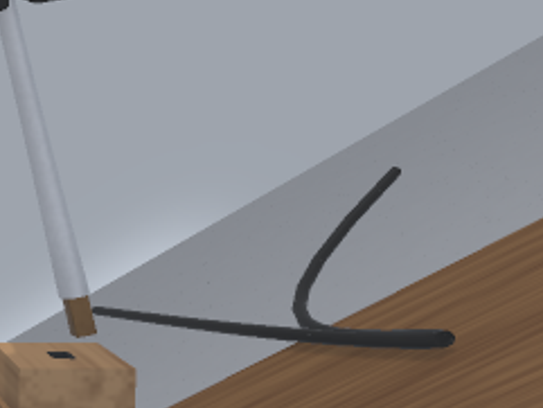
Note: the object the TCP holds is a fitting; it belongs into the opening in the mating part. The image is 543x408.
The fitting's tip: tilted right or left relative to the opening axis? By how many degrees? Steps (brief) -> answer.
Tip at (83, 334)
30 mm back along its center line: (28, 106)
If it were straight, that would be at (89, 98)
The difference has a component of 60.9 px left
At about 8.16 px/mm, that's 60.9 / 8.16 = 7.5 mm
Its tail end leans asin(7.5 / 30) = 14° that way, so its tip points right
Answer: right, 14°
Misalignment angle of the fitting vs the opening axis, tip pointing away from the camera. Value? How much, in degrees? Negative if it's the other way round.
-1
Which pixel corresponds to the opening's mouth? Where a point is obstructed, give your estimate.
(60, 355)
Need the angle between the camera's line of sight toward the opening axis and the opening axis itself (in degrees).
78°
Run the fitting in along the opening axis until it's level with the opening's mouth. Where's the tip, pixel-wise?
(82, 355)
